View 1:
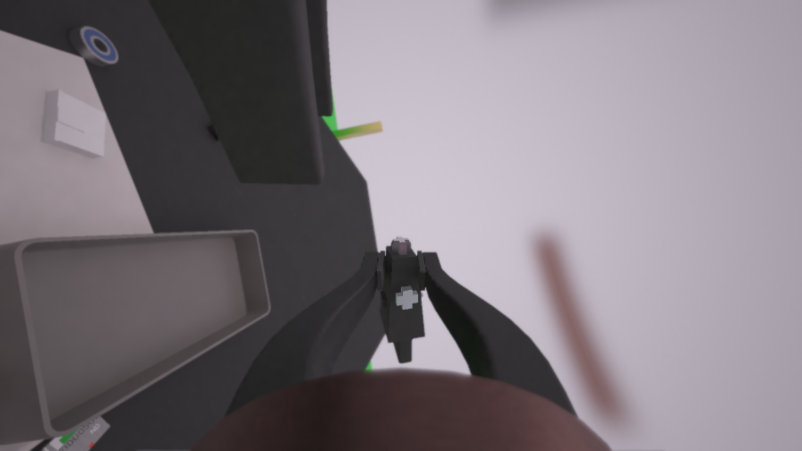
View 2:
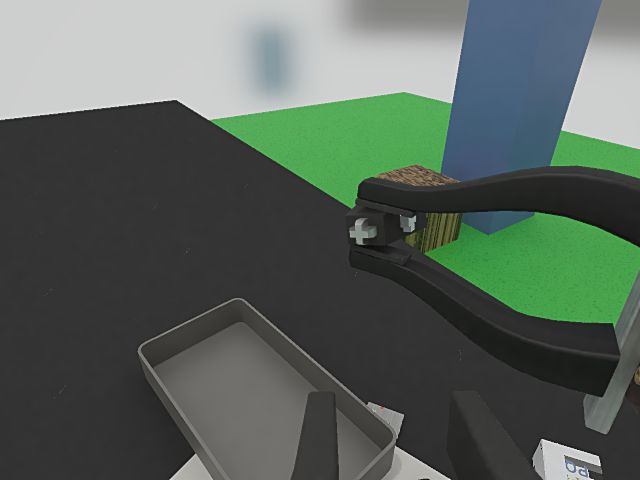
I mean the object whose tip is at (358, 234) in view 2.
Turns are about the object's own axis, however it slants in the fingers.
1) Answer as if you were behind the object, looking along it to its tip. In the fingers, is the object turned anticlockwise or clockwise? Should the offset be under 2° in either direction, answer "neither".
clockwise
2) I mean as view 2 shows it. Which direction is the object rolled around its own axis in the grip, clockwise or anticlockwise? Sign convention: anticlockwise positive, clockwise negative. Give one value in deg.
14
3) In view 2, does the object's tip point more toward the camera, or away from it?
toward
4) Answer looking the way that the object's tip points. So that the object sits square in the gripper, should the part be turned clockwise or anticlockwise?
anticlockwise
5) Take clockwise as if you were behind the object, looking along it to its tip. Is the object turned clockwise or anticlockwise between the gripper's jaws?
clockwise
